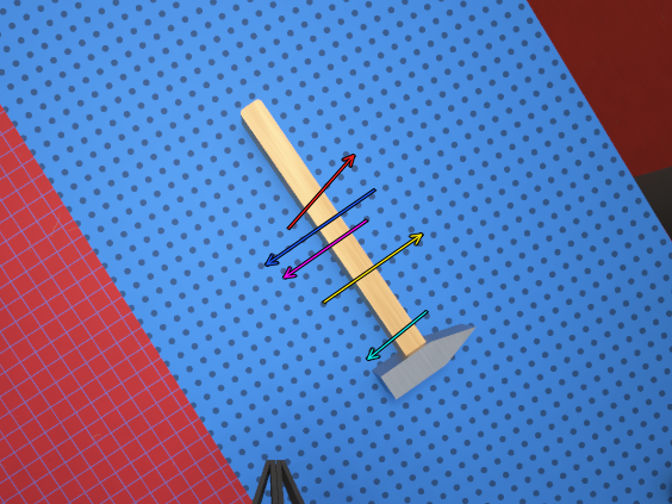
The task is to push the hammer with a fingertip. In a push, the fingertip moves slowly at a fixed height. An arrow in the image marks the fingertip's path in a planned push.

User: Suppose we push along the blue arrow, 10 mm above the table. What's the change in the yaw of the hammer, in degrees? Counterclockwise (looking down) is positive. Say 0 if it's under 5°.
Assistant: 31

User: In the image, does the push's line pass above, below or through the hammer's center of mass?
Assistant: Above it

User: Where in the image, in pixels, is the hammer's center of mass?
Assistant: (404, 340)

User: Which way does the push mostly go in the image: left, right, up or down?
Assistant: left
